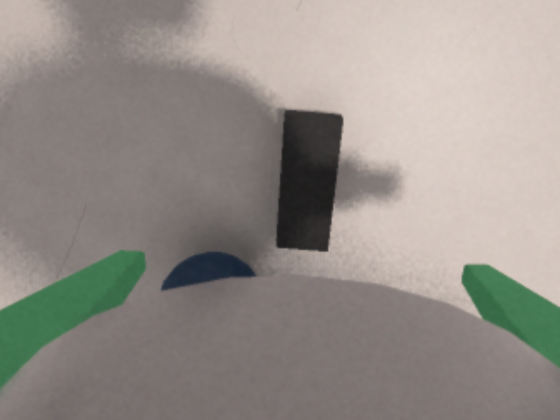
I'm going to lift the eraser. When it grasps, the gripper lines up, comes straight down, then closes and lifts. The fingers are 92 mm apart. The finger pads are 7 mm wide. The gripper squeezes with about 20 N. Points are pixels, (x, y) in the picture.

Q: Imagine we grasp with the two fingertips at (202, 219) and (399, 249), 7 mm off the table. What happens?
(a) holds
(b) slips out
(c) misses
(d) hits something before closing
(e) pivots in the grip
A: a
